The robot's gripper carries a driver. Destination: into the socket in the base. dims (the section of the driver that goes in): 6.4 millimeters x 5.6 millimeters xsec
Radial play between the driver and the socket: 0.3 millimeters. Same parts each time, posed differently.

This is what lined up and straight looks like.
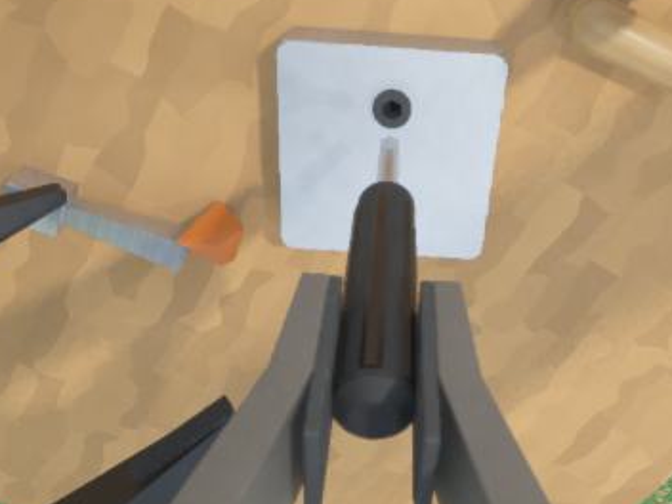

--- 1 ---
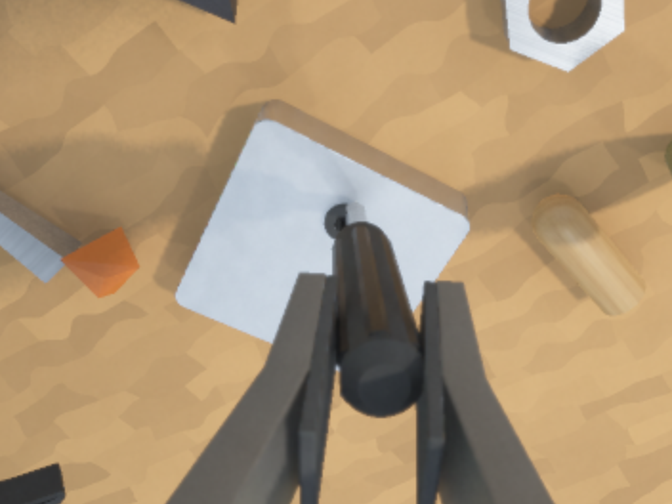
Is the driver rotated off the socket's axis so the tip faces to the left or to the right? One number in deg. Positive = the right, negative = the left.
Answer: -4

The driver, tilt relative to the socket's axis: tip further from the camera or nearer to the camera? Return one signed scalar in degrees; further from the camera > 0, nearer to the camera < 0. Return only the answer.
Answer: 15

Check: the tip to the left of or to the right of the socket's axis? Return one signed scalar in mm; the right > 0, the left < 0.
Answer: 2.7

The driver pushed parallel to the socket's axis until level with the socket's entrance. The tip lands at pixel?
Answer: (355,205)

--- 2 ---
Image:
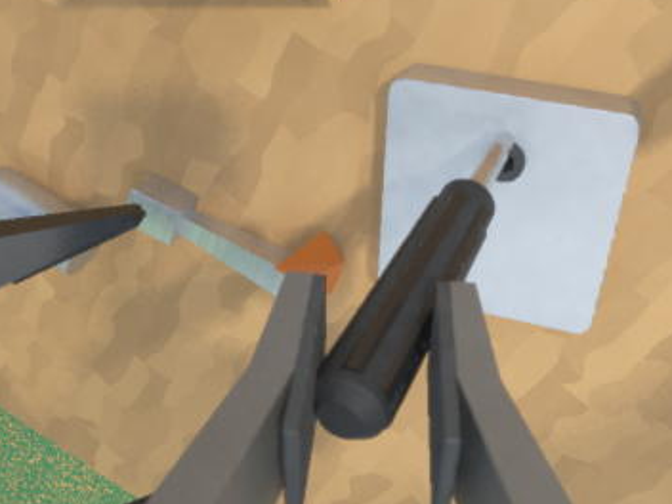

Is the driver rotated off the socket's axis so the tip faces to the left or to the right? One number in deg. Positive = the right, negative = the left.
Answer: 2

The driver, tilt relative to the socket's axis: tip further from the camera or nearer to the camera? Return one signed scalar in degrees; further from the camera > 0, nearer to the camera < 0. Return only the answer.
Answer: -5

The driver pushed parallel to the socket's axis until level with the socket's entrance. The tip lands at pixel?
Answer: (508,132)
